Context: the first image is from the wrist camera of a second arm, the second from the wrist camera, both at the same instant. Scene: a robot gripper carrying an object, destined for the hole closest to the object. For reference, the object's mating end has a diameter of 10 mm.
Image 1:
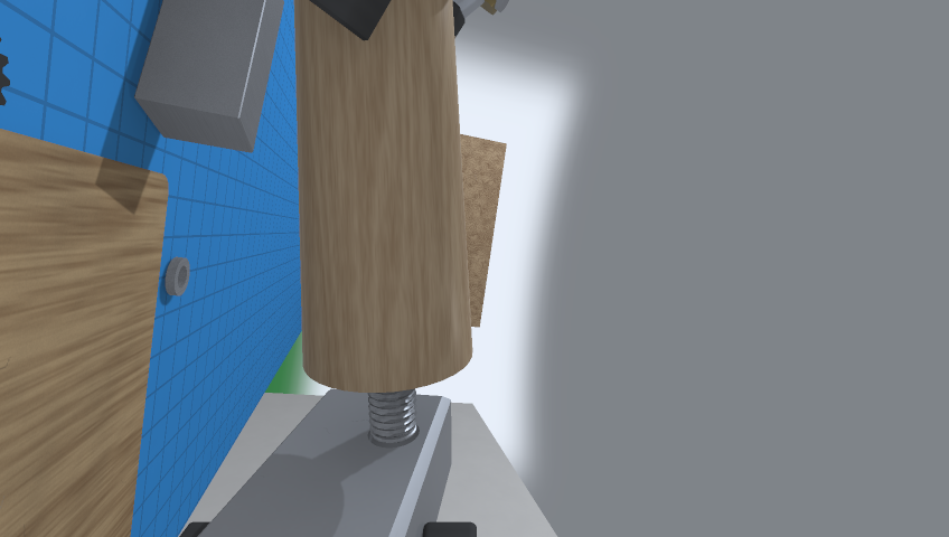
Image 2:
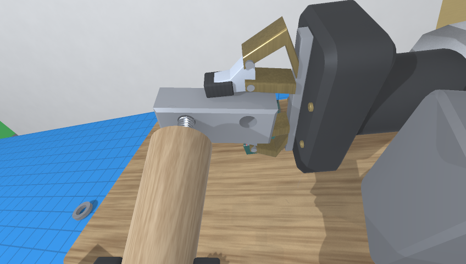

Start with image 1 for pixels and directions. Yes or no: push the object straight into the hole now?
Yes. It's lined up and straight, so guide it straight in.
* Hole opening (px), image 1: [393, 432]
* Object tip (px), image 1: [393, 430]
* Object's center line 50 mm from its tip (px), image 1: [383, 190]
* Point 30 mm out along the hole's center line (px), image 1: [388, 296]
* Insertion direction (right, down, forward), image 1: [0.00, 0.97, 0.22]
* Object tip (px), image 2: [186, 121]
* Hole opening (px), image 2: [186, 121]
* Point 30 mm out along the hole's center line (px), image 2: [178, 164]
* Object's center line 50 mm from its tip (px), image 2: [171, 203]
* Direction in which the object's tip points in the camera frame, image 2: [0.01, -0.77, 0.64]
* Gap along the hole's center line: 0.4 mm
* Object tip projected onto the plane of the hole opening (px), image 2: [186, 121]
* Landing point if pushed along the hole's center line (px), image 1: [393, 432]
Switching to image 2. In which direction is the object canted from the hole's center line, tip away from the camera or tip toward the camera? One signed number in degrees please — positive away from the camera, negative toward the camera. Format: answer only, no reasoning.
0
